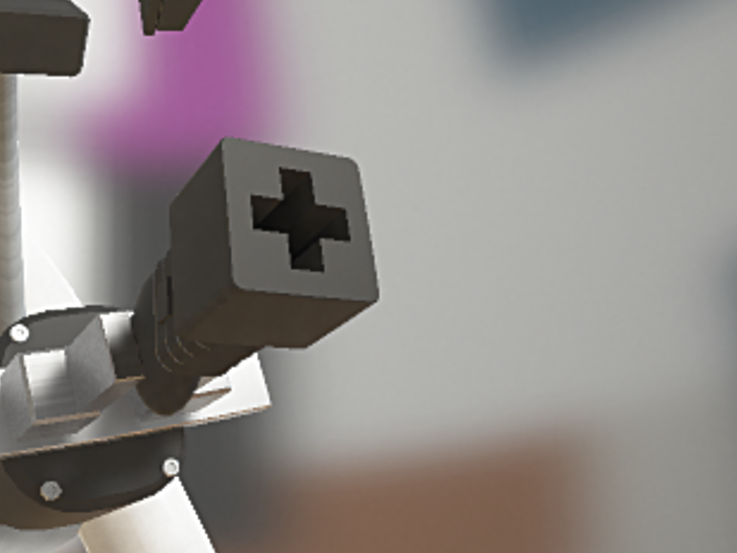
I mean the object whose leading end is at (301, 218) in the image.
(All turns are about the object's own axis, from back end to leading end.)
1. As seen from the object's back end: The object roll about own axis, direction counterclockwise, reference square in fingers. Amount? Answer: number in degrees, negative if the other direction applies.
13.9

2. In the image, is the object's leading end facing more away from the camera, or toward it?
toward
